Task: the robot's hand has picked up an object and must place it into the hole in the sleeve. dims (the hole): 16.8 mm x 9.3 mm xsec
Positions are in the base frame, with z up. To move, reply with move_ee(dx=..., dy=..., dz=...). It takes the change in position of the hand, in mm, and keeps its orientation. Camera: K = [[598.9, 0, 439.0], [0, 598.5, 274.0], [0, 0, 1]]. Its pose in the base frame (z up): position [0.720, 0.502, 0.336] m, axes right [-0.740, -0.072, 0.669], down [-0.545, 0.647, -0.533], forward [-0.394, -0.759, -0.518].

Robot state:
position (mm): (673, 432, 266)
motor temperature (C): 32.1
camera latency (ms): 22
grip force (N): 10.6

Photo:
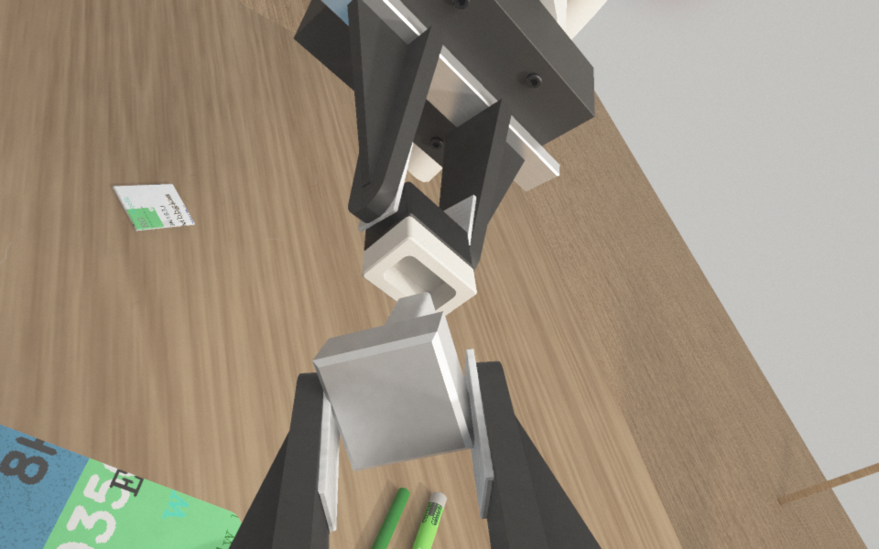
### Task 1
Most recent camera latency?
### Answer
22 ms
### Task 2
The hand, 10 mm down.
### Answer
move_ee(dx=0, dy=0, dz=-10)
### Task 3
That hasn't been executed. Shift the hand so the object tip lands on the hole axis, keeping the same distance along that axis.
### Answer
move_ee(dx=0, dy=0, dz=0)
